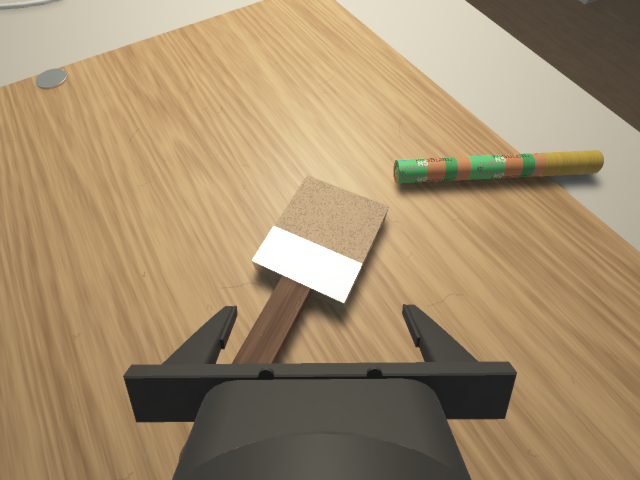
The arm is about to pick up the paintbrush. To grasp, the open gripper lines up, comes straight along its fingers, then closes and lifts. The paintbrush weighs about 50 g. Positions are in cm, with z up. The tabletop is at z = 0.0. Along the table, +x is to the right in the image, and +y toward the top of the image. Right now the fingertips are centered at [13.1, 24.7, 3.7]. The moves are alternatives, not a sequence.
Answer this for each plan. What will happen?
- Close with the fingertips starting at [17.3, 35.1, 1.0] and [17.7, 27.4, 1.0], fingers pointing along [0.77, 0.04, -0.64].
It slips out of the fingers as they lift.
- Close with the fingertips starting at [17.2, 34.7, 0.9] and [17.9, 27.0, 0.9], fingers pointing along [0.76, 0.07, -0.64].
It slips out of the fingers as they lift.
